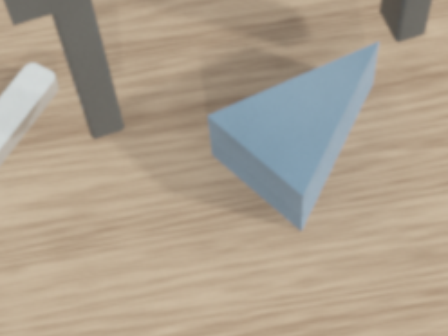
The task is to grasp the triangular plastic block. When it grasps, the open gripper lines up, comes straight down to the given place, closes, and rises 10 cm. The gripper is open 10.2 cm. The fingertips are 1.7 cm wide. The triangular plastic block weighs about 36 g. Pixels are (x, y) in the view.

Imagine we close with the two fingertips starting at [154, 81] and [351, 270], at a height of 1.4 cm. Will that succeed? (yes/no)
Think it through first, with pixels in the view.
Way in: clear.
The fingers overlap it by 1.4 cm from their tips.
Width at the pads: 4.4 cm
Once gripped, the pads press on it head-on.
Weight: about 36 g
Center of mass: [297, 135], 2.0 cm horizontally from the middle of where it's gripped
The pads can hold that.
Answer: yes
